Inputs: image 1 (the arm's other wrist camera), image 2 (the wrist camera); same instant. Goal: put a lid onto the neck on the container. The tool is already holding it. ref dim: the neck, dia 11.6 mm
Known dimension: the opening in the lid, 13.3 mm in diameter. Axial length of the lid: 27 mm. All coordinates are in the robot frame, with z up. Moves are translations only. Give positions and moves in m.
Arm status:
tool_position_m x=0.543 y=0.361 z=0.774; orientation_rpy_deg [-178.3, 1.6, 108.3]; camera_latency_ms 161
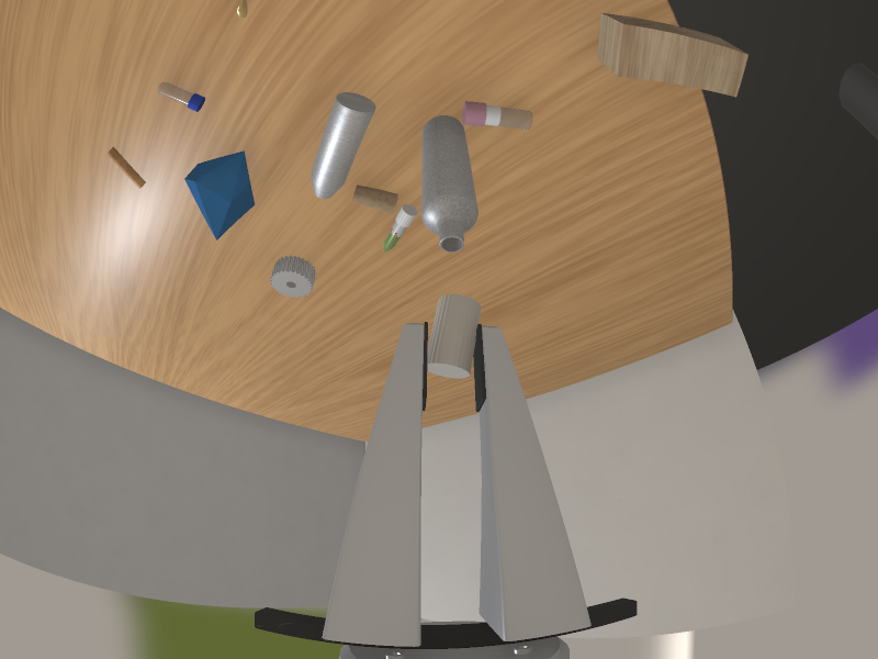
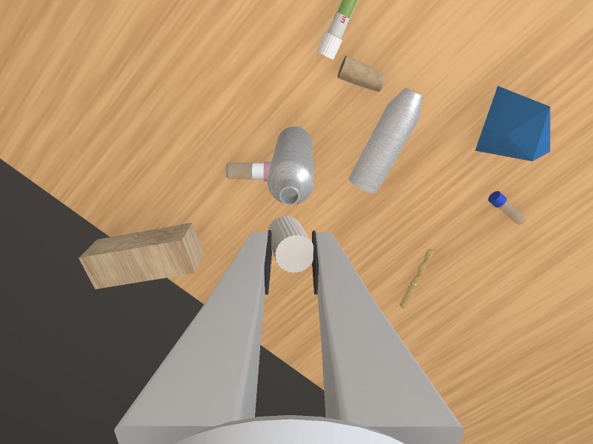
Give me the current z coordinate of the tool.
0.774 m
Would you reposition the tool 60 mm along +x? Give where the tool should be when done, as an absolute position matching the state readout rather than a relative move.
x=0.603 y=0.361 z=0.774
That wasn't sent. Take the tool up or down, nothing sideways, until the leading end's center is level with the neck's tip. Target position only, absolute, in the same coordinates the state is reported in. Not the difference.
x=0.543 y=0.361 z=0.738
